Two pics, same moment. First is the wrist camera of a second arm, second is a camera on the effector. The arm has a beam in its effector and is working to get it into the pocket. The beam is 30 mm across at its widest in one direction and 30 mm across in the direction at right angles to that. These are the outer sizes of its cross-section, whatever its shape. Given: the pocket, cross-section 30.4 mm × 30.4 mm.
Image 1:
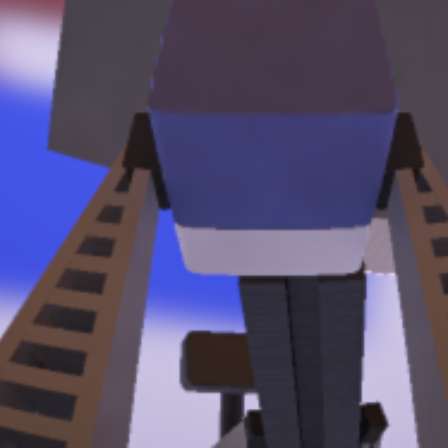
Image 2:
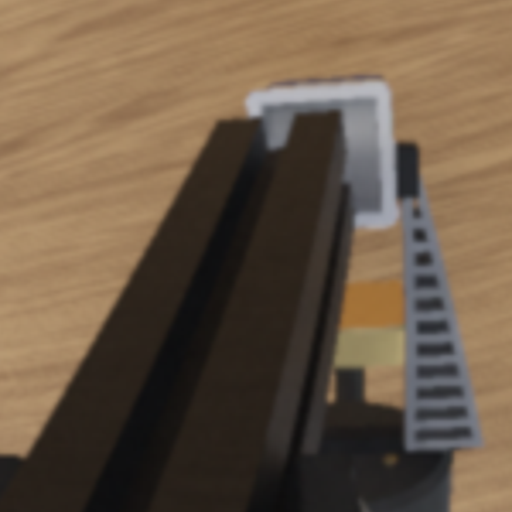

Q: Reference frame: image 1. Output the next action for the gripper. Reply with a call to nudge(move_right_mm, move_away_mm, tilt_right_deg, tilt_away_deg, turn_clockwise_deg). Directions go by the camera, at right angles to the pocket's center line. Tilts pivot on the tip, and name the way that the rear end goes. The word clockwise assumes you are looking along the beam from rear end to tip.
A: nudge(-7.4, -0.1, -5, 17, 2)
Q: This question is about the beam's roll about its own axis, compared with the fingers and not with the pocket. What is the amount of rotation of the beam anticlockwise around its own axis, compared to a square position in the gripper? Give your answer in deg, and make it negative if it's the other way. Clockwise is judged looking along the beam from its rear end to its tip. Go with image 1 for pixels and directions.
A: 12
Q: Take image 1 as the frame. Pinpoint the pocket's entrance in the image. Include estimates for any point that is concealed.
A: (273, 206)
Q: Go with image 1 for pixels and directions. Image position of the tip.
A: (302, 241)
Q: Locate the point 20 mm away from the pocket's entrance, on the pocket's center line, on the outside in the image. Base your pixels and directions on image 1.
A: (273, 245)
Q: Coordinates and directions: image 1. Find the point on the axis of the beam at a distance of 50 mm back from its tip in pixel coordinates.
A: (309, 349)
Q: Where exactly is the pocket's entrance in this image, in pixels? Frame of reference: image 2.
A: (322, 158)
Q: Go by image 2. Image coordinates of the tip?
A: (287, 171)
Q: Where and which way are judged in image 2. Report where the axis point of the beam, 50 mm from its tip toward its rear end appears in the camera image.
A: (250, 287)
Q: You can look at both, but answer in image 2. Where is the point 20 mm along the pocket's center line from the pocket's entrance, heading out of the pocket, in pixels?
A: (317, 170)
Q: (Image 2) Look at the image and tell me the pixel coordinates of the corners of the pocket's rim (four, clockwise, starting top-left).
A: (260, 104), (376, 96), (383, 212), (268, 218)
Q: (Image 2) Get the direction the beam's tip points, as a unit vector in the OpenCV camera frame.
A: [0.30, -0.36, 0.88]
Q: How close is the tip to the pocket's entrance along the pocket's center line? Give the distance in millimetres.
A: 18 mm
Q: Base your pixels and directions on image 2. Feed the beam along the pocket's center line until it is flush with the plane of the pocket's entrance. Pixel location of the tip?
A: (294, 161)
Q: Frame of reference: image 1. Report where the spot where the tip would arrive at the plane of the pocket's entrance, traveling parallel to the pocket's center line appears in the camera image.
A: (305, 206)
